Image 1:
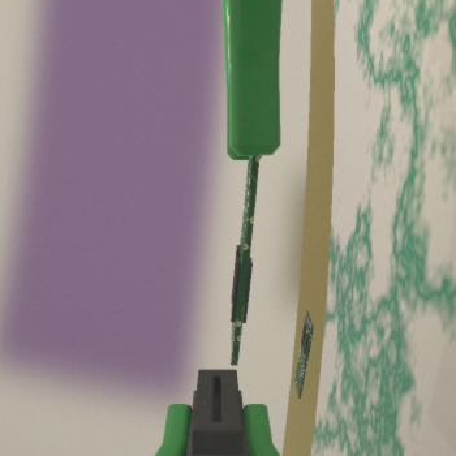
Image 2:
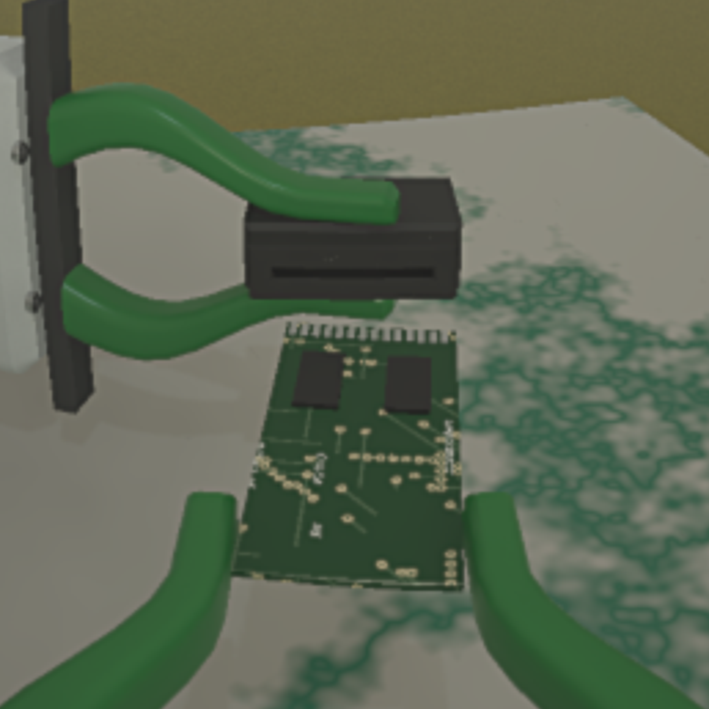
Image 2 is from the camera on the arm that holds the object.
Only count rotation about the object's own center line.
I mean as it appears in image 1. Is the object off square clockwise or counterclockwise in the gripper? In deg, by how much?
1.6° clockwise
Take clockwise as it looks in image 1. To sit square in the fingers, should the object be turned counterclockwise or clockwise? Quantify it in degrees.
1.6° counterclockwise
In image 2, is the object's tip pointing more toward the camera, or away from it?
away
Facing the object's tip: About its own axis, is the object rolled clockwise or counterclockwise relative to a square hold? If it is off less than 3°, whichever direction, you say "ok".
ok
